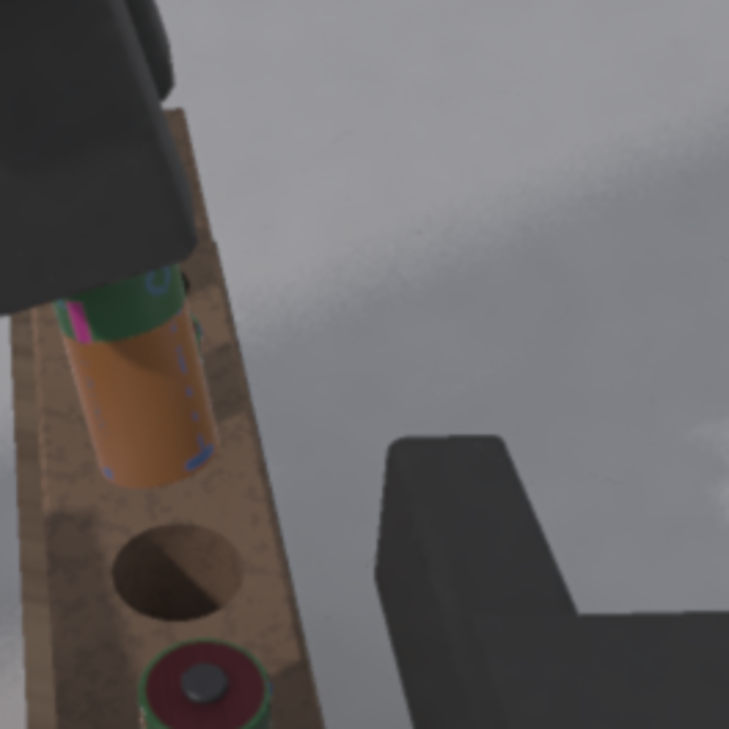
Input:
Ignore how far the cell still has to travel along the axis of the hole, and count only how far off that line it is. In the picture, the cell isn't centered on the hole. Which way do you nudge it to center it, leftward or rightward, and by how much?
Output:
Rightward, 1.4 mm

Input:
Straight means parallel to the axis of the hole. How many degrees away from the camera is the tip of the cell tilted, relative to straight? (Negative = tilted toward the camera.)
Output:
-13°

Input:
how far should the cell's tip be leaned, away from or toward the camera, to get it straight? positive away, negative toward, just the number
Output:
+13°

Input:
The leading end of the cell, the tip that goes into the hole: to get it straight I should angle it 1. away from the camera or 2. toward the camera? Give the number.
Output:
1

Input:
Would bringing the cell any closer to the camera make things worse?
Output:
Yes

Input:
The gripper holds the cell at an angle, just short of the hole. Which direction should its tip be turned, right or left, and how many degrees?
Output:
Left, 10 degrees

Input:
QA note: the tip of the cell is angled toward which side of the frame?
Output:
Right

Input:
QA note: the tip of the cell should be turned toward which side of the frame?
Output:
Left
